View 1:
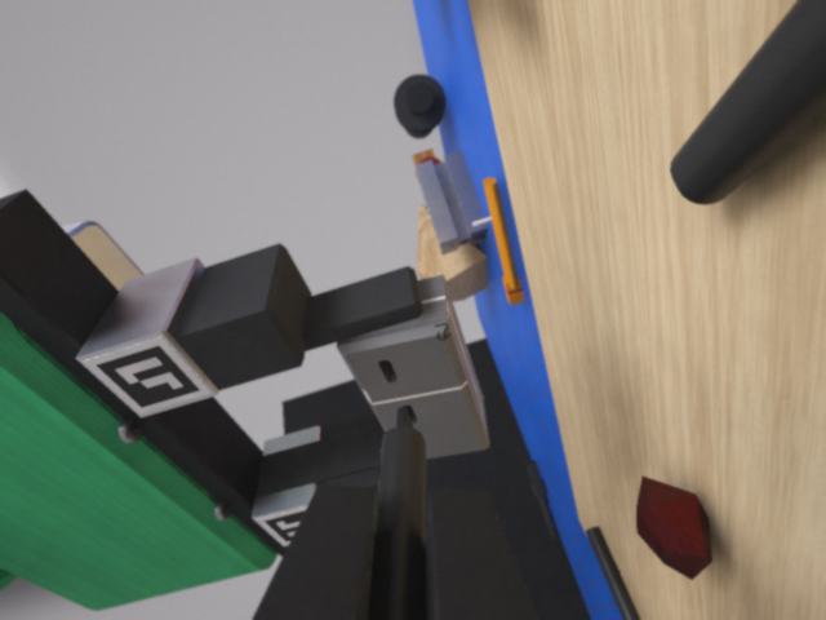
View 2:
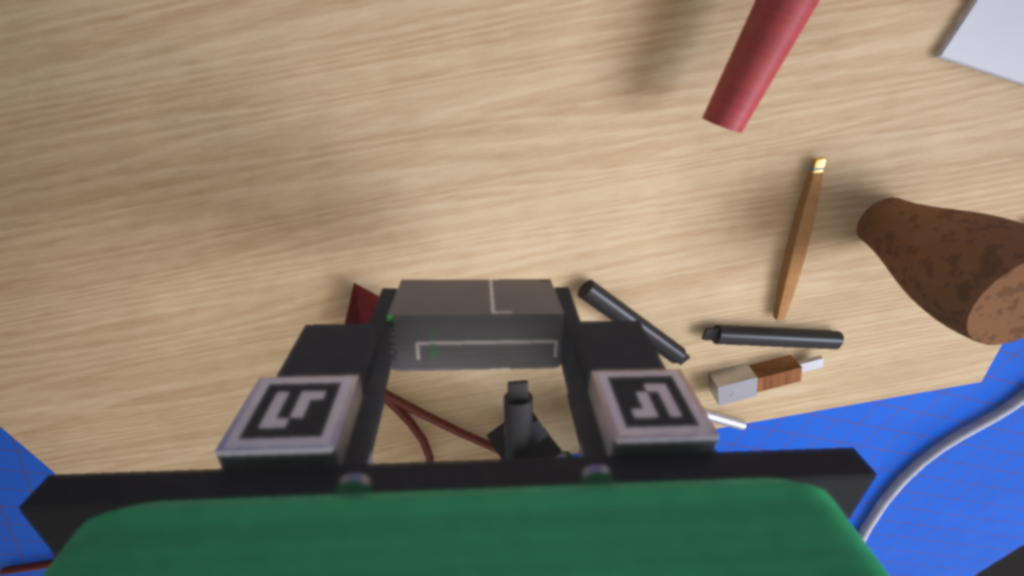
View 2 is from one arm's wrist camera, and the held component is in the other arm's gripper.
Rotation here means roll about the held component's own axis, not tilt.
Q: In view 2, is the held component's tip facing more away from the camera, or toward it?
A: toward
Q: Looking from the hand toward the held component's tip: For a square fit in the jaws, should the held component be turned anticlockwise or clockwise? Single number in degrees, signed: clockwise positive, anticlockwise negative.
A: 16
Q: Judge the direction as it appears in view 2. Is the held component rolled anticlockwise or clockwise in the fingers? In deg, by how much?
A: clockwise, 16°
